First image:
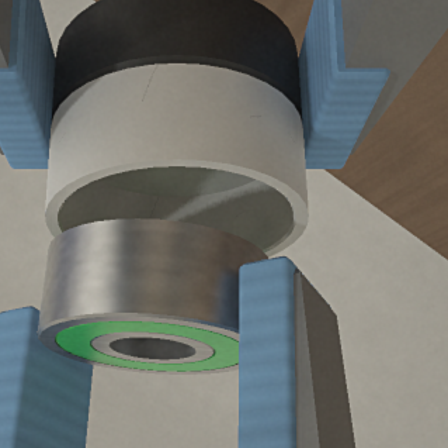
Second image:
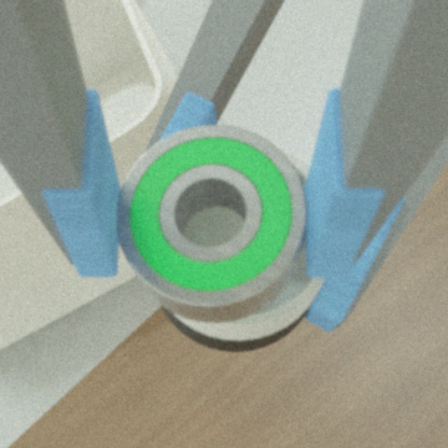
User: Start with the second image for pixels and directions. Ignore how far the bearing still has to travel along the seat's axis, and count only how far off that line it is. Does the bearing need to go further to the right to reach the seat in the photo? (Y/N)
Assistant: Y

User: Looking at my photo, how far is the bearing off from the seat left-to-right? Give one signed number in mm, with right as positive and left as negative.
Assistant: -4 mm

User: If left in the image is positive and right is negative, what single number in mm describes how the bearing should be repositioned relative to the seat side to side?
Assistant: -4 mm

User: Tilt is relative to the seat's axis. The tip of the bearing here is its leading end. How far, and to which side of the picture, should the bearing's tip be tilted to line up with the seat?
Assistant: 5° to the left

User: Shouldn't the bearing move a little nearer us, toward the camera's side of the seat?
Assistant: No

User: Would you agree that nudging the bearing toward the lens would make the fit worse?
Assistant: Yes
